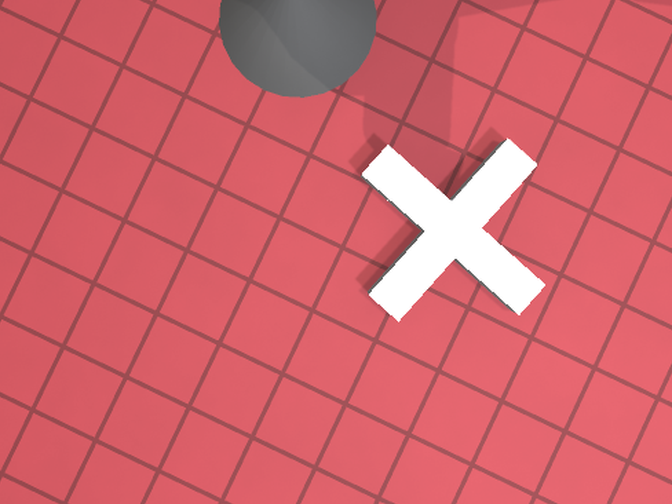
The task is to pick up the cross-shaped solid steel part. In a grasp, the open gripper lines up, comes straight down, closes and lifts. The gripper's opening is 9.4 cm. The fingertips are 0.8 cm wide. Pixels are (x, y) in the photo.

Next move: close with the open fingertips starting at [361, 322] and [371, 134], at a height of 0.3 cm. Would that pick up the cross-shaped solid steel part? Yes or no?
No
